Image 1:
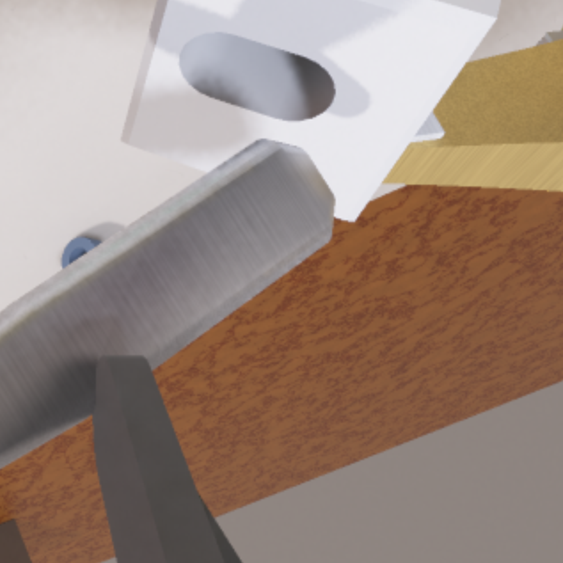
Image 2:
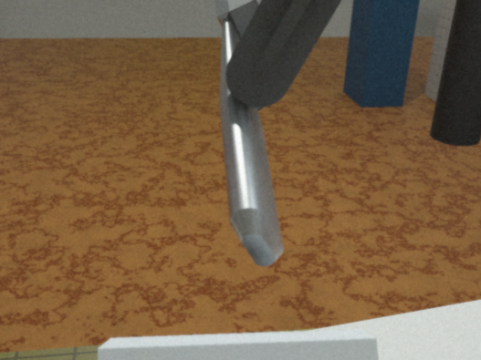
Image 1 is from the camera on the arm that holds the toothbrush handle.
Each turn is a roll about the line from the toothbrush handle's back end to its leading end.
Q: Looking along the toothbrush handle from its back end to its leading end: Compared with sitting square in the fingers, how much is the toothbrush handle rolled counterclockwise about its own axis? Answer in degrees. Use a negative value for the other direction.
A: -23.6

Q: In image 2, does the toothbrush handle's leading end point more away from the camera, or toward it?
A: toward

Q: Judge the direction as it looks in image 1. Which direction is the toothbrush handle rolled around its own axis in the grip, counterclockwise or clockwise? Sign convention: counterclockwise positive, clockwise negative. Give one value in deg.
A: -23.6

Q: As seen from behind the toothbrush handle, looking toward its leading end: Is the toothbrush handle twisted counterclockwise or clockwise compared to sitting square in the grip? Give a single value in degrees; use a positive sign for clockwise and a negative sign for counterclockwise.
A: 23.6

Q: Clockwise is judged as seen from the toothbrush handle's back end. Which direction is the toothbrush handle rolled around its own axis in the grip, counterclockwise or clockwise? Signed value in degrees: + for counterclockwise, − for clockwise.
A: -23.6
